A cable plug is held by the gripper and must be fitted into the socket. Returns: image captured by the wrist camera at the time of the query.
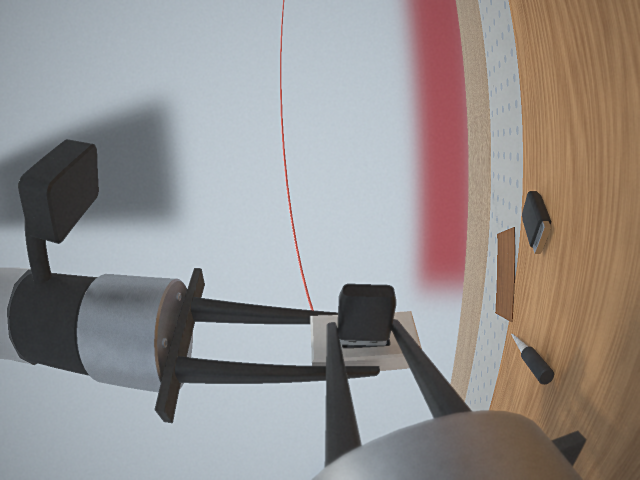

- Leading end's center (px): (362, 341)
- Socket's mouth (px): (366, 342)
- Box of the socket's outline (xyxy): [341, 336, 390, 348]
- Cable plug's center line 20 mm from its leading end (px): (365, 317)
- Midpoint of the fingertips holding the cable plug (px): (362, 323)
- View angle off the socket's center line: 35°
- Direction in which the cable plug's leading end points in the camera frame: [0.00, 0.84, 0.54]
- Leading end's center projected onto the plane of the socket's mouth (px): (362, 343)

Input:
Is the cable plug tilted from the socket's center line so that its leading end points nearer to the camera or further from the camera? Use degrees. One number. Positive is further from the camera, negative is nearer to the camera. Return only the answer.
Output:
-6

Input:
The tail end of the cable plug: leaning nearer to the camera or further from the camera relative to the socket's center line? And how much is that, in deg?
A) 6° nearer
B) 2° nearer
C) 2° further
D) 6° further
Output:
D

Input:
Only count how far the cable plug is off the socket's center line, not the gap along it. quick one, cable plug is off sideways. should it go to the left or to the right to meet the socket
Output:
to the right

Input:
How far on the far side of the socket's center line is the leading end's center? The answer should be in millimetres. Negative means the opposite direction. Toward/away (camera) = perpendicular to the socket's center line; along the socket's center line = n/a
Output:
-0.8

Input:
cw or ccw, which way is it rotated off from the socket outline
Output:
cw

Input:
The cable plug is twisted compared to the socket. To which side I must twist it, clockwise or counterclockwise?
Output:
Counterclockwise

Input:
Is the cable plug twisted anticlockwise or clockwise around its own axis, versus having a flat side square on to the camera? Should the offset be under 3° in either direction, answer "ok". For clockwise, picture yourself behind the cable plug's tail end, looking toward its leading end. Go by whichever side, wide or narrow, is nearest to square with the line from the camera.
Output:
Anticlockwise

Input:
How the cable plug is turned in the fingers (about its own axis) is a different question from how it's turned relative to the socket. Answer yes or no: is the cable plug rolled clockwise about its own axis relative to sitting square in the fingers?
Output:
Yes

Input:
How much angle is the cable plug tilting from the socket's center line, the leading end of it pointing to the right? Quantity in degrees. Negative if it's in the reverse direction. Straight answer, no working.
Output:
1
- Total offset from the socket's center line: 2.3 mm
